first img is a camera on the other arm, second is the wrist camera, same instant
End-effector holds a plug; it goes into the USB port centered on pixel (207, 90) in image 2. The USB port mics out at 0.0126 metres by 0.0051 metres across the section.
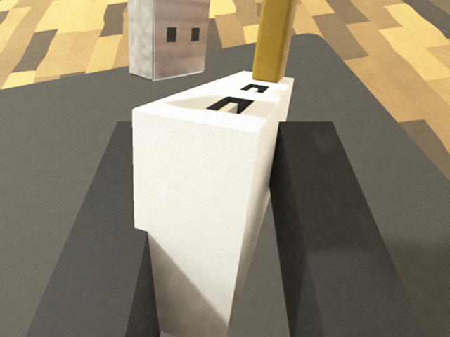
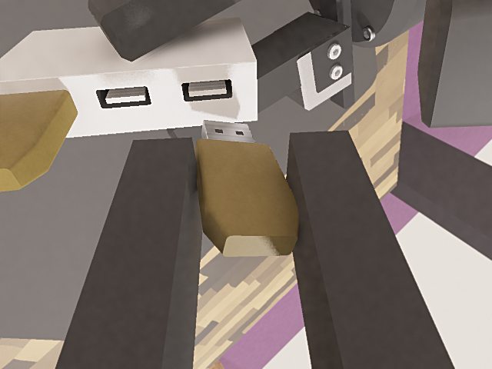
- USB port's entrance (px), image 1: (232, 104)
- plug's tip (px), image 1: (169, 73)
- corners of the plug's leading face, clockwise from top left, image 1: (128, 74), (182, 66), (204, 72), (153, 81)
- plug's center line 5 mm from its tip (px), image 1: (171, 37)
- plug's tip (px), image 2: (224, 129)
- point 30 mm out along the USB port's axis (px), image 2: (213, 162)
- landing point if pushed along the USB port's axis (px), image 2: (223, 121)
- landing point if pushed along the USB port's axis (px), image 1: (169, 97)

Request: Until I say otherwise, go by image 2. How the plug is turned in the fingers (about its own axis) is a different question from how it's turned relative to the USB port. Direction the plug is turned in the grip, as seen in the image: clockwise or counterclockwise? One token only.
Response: clockwise

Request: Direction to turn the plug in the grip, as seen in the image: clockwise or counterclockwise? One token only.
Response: counterclockwise

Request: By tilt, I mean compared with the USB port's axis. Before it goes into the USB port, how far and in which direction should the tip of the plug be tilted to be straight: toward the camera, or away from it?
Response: 3° toward the camera

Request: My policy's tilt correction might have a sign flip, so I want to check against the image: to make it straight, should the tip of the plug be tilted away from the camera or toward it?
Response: The tip should be tilted toward the camera.

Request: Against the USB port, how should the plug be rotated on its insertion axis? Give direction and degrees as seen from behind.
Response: Anticlockwise 15°

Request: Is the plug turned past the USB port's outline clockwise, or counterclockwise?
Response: clockwise

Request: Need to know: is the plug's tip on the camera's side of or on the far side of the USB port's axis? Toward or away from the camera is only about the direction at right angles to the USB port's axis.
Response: far side

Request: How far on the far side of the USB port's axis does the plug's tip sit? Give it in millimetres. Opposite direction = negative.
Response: +9.5

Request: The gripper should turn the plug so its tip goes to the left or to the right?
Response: So the tip goes to the right.
